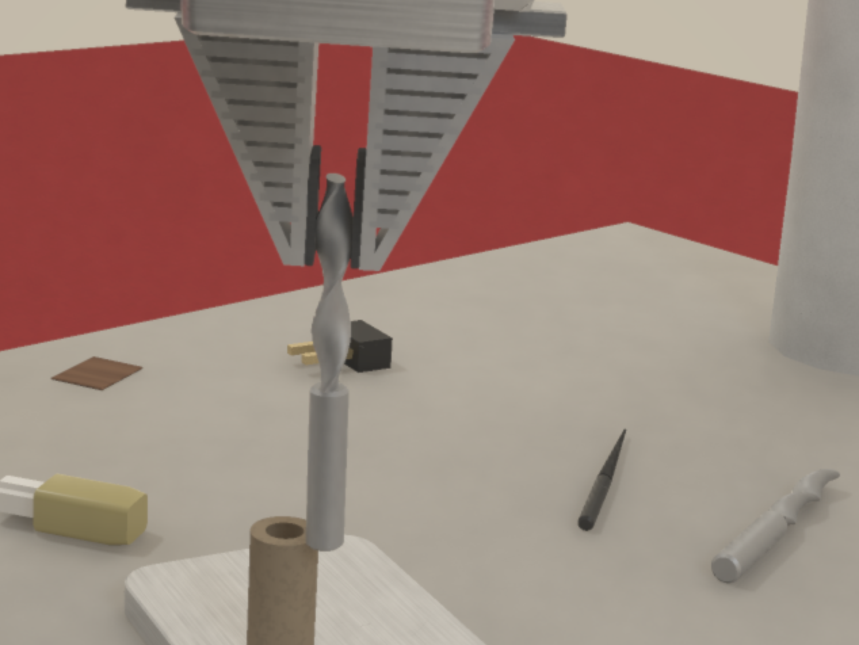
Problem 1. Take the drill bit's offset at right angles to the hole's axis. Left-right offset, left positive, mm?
-10 mm
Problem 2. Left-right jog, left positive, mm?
10 mm
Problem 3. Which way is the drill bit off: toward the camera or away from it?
Toward the camera, 8 mm.
